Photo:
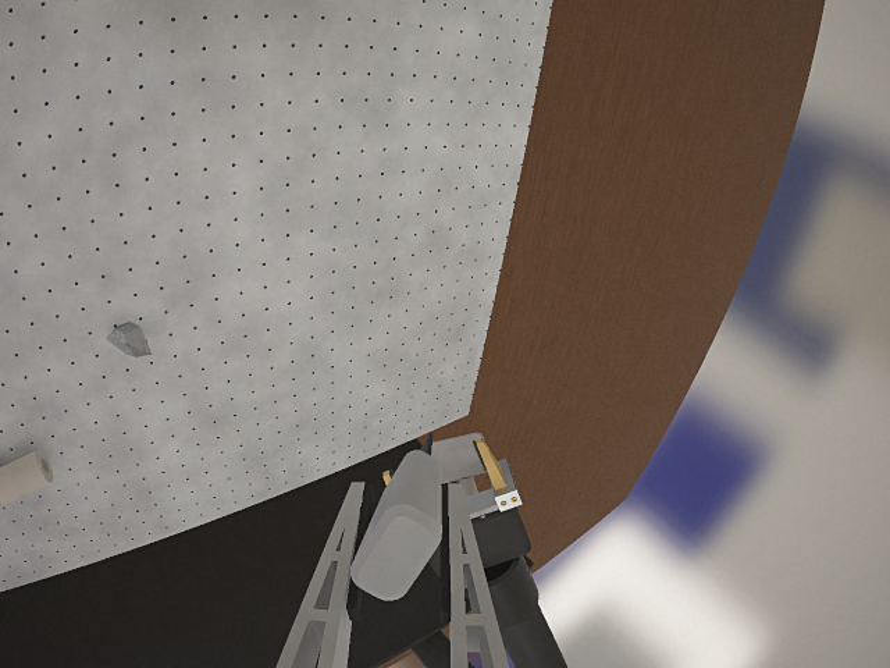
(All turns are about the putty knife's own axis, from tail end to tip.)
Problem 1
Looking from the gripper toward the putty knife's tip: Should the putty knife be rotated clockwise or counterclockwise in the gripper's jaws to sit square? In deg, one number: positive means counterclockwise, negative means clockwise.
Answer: 31
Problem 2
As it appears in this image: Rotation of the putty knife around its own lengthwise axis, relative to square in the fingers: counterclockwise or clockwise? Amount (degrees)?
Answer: Clockwise, 31°
